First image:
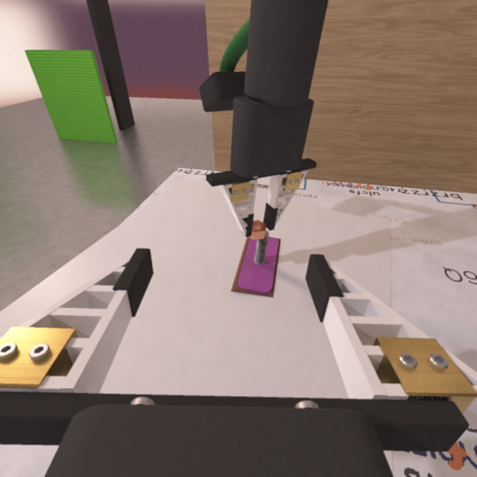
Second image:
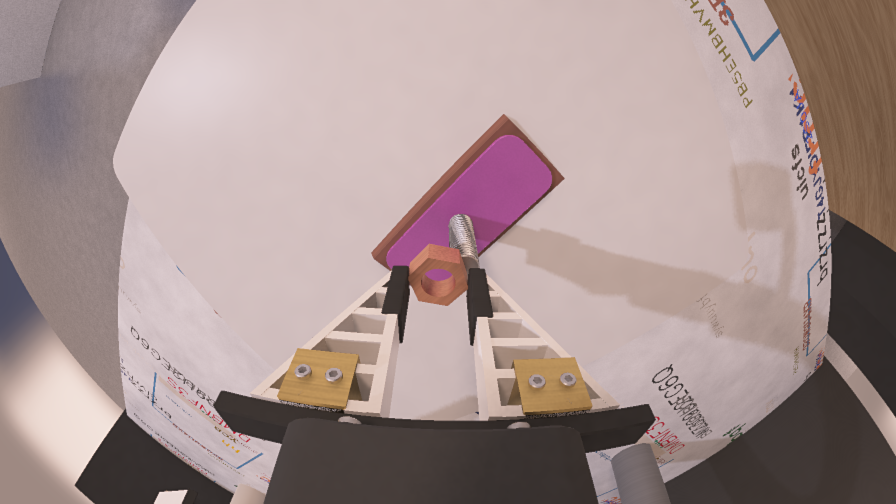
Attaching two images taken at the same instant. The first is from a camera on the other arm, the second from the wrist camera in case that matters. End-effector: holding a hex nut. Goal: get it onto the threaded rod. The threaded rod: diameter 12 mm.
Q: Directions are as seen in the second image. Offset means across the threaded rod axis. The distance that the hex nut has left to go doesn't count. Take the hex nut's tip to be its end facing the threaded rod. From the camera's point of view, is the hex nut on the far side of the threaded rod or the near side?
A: The near side

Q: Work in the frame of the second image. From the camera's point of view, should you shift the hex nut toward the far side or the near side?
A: The far side

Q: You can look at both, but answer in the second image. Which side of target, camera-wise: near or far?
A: Near.

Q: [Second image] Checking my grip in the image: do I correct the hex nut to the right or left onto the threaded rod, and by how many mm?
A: Right, 9.9 mm

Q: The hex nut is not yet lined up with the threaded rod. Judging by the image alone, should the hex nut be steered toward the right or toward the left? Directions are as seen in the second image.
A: Toward the right
